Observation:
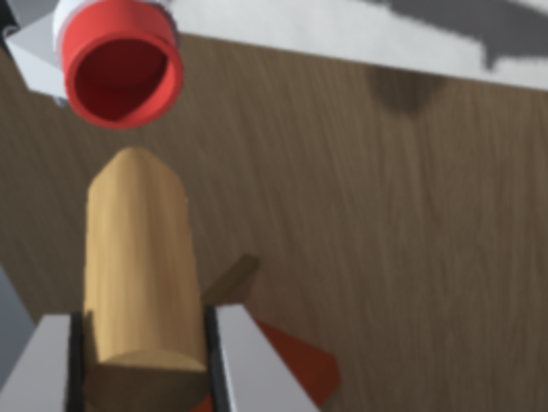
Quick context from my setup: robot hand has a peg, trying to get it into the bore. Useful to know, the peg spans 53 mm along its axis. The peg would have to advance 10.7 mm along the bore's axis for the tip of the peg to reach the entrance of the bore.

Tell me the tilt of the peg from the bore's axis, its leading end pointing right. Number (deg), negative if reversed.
4
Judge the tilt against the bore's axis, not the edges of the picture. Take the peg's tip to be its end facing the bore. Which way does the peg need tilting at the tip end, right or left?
Left
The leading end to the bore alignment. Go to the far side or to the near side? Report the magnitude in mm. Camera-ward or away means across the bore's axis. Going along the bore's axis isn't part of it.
near side, 12.3 mm
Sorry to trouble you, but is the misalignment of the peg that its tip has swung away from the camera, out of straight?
Yes
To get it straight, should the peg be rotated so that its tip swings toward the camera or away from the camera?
Toward the camera
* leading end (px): [135, 164]
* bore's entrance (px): [124, 81]
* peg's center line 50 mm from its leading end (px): [146, 369]
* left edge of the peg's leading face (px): [113, 167]
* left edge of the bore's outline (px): [74, 90]
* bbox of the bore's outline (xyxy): [74, 37, 174, 122]
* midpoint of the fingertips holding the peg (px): [143, 328]
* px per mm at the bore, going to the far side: 4.2
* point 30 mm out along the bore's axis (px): [143, 180]
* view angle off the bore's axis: 33 degrees
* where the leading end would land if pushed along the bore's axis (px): [128, 131]
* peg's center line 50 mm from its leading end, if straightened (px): [175, 377]
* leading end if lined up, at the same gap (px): [130, 112]
